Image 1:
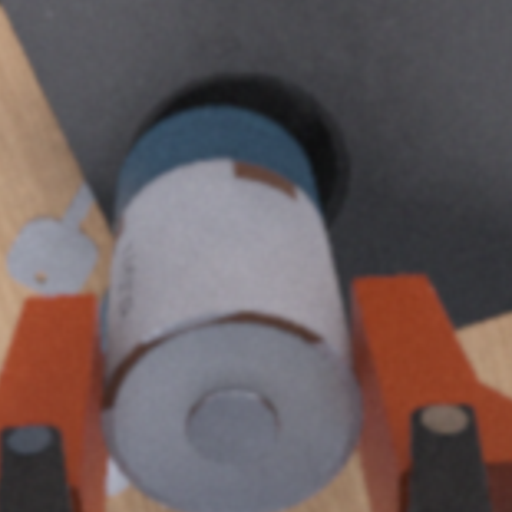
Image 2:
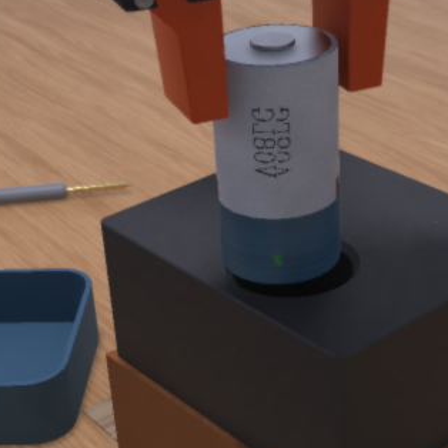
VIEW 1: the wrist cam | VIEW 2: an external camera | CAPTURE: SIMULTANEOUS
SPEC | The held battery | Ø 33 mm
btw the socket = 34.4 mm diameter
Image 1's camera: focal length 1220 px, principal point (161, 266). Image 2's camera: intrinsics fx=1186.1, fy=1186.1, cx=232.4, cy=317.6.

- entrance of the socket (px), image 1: (237, 177)
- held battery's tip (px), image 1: (215, 197)
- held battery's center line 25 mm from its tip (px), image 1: (220, 274)
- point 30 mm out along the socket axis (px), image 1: (247, 268)
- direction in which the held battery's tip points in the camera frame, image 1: [0.00, -0.51, 0.86]
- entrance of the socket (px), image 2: (292, 262)
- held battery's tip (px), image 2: (280, 255)
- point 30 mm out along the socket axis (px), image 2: (289, 165)
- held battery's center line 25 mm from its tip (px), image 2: (277, 173)
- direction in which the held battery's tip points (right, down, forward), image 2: [0.06, 0.85, 0.53]
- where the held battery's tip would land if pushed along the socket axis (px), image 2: (281, 267)
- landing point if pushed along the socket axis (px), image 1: (214, 186)
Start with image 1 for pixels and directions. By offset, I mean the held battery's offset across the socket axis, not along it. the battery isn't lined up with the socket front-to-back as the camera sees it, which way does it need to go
forward, toward the camera
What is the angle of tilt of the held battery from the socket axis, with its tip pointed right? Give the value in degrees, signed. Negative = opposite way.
0
